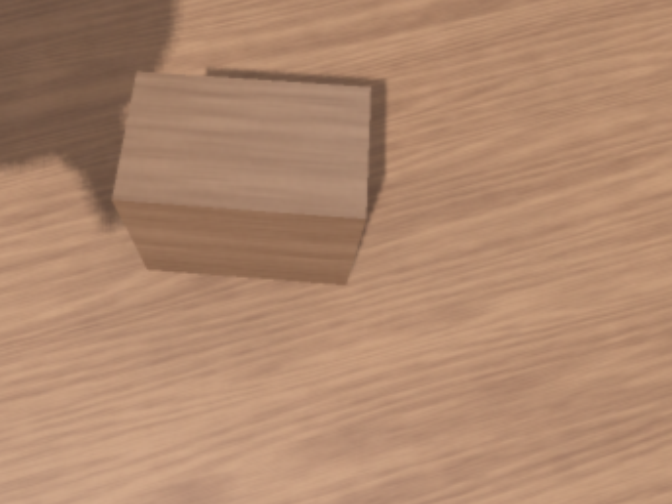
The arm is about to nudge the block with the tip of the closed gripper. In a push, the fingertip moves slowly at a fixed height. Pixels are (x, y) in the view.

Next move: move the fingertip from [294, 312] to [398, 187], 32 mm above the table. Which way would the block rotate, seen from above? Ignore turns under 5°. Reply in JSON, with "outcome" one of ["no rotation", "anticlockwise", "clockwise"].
{"outcome": "anticlockwise"}
